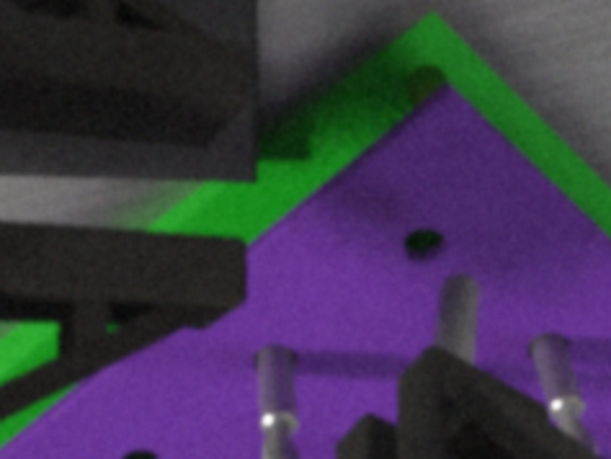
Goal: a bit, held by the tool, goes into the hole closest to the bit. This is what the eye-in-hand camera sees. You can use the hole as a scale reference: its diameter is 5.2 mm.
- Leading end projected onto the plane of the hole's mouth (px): (443,222)
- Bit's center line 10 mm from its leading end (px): (454,336)
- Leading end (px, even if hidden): (460,289)
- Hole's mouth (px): (424,246)
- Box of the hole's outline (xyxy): [403, 229, 445, 263]
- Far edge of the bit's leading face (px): (463,302)
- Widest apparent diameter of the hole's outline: 42 px
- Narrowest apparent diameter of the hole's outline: 32 px
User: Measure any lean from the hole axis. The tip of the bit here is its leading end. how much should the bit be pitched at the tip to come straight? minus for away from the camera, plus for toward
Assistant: +13°
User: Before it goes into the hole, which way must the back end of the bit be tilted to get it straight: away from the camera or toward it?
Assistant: The back end must be tilted 13° away from the camera.
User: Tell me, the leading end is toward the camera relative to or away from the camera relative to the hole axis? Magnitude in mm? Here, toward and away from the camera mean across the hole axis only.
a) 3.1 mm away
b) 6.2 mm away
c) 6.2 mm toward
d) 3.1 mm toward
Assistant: d
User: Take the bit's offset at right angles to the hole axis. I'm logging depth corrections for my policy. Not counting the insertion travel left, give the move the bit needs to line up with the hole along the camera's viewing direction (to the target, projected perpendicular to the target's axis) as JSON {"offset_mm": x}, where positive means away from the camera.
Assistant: {"offset_mm": 3.1}
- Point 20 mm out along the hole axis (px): (449,359)
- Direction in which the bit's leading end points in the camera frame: [0.06, -0.50, 0.86]
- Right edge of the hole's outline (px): (444,241)
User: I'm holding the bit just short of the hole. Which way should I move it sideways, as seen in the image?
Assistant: Left.
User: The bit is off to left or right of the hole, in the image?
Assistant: Right
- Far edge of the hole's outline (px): (428,262)
